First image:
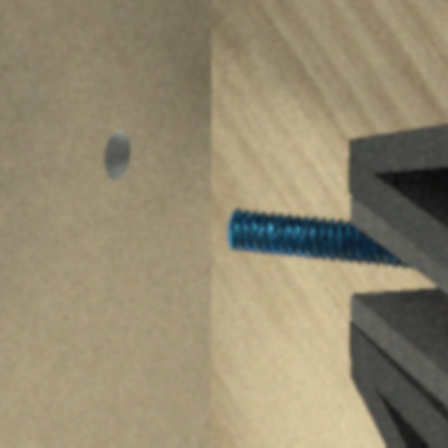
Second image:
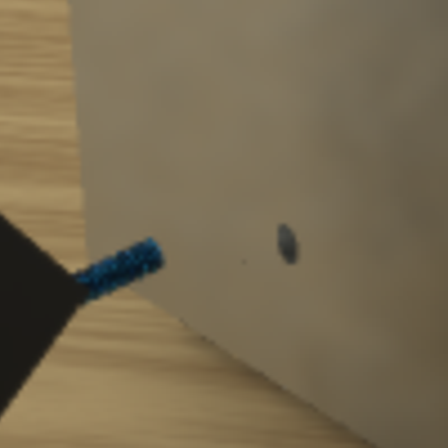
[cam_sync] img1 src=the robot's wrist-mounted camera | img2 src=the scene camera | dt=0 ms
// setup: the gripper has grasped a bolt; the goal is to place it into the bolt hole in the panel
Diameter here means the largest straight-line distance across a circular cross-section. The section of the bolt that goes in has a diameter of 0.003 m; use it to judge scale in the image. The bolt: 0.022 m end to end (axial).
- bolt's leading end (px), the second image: (156, 253)
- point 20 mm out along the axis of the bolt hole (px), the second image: (77, 304)
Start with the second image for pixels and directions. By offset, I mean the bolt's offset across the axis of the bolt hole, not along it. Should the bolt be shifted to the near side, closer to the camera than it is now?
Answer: Yes
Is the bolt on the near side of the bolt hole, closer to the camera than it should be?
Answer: No
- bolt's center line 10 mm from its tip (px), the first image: (369, 243)
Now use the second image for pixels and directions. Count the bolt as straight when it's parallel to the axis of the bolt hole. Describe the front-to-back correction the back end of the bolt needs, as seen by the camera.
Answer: Leaning toward the camera
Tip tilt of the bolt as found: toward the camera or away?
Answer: As found, the tip is tilted 4.9° toward the camera.
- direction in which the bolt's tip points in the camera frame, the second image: [0.82, -0.34, 0.46]
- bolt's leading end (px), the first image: (233, 229)
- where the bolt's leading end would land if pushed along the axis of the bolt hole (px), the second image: (262, 223)
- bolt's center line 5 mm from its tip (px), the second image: (104, 277)
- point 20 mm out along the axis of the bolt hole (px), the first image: (360, 184)
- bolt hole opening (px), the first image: (117, 155)
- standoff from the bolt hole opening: 10.3 mm
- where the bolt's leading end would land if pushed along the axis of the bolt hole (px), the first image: (112, 212)
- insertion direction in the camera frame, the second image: [0.83, -0.18, 0.52]
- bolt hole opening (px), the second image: (287, 244)
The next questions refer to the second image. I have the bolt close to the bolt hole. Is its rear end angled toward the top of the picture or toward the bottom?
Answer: Bottom
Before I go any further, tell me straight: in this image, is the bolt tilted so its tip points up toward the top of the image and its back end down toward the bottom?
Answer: Yes
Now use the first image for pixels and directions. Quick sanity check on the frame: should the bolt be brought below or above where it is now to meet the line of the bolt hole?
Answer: Above
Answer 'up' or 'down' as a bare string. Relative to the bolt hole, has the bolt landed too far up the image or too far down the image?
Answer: down
